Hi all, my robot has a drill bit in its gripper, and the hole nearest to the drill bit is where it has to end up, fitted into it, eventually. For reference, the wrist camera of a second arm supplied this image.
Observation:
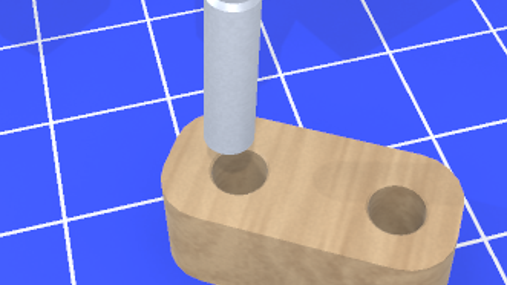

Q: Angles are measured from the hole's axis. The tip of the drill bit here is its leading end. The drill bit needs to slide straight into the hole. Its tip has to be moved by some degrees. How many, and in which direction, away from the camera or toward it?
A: 2 degrees, away from the camera.
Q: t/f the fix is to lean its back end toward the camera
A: true
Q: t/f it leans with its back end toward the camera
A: false
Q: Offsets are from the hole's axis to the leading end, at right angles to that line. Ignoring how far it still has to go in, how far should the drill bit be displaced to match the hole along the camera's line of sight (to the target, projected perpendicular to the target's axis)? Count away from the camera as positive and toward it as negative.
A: +2 mm
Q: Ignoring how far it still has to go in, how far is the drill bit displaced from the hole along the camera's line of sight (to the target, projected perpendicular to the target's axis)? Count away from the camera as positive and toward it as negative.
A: -2 mm
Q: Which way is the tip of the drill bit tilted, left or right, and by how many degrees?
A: Left, 3 degrees
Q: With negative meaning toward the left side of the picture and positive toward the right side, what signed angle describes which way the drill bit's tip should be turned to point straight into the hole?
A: +3°
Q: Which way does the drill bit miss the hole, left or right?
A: left
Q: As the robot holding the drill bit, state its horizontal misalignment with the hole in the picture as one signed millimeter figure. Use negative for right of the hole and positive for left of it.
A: +2 mm
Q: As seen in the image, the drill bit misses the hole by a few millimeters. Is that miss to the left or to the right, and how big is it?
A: To the left, 2 mm
